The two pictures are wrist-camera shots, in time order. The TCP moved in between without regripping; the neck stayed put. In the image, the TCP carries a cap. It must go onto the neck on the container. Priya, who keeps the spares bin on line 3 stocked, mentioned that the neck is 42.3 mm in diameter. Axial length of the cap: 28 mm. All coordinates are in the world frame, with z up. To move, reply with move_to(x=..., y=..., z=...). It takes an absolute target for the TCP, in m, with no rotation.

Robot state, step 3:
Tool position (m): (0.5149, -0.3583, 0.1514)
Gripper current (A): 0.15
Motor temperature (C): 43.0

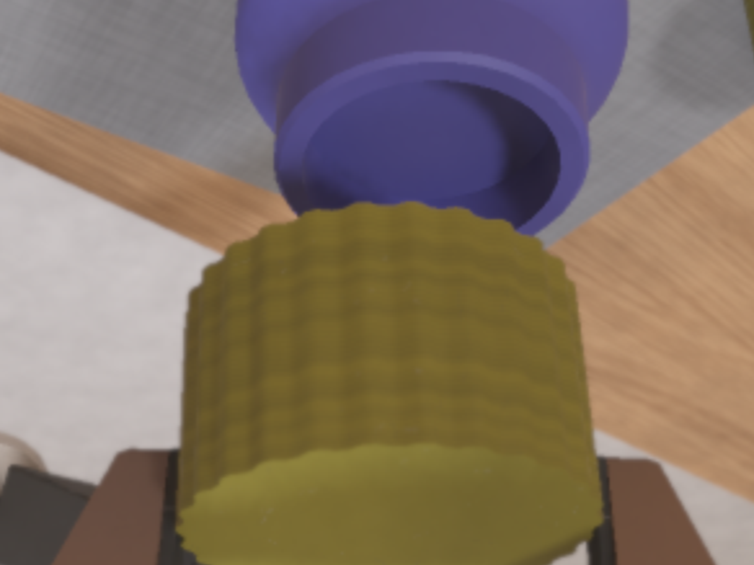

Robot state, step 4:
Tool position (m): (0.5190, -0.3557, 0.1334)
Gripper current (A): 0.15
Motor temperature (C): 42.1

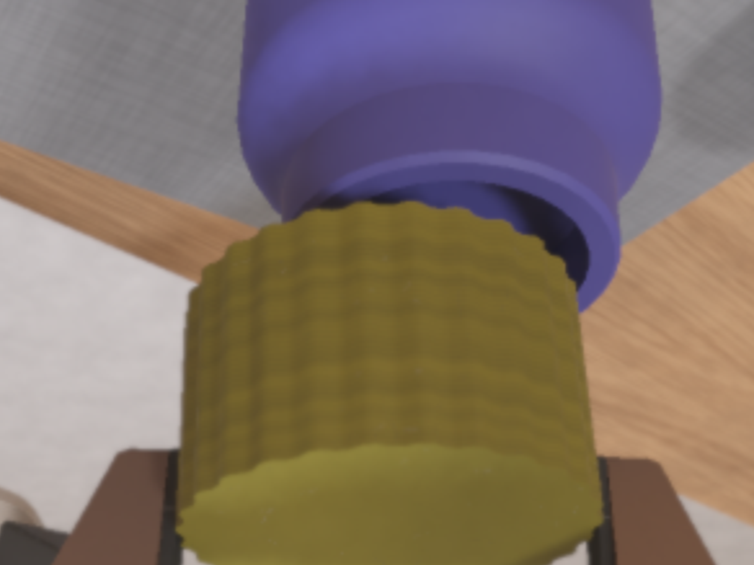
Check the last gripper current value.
0.15 A
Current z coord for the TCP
0.1334 m
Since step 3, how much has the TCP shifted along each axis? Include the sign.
(0.0041, 0.0026, -0.0180)
